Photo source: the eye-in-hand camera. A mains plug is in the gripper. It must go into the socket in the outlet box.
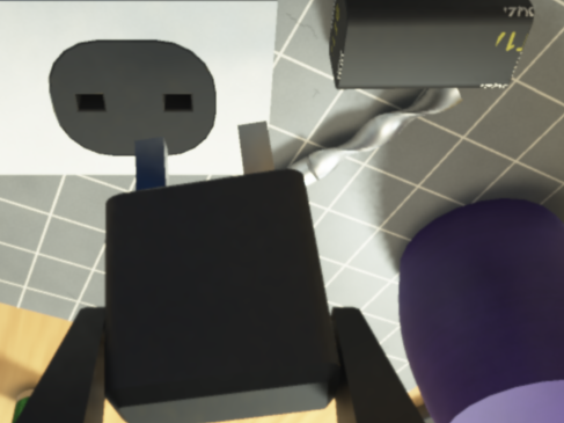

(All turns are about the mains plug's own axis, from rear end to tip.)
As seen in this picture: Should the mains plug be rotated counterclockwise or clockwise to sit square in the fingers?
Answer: Clockwise
